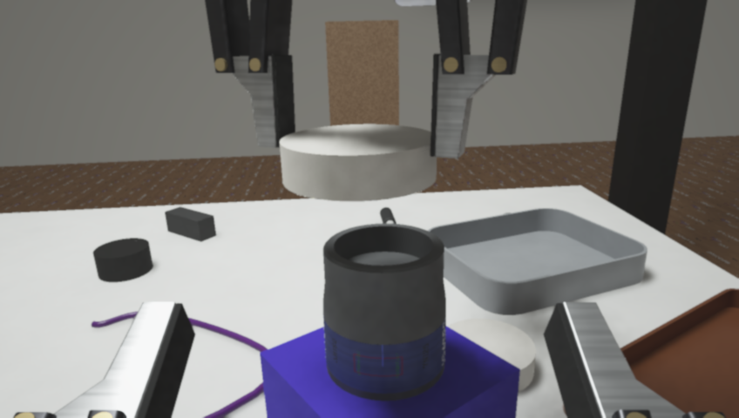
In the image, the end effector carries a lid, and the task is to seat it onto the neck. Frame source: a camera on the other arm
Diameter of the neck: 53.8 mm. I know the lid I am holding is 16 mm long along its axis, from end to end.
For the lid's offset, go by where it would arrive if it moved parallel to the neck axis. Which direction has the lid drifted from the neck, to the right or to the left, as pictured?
It has drifted to the left.

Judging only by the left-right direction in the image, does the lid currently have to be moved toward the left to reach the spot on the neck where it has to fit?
No

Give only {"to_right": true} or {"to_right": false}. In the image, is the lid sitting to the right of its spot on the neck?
{"to_right": false}

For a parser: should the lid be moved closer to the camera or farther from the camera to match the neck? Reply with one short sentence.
It should be moved farther from the camera.

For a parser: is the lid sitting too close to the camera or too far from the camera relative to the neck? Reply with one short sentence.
It is too close to the camera.

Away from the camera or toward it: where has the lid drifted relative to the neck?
Toward it
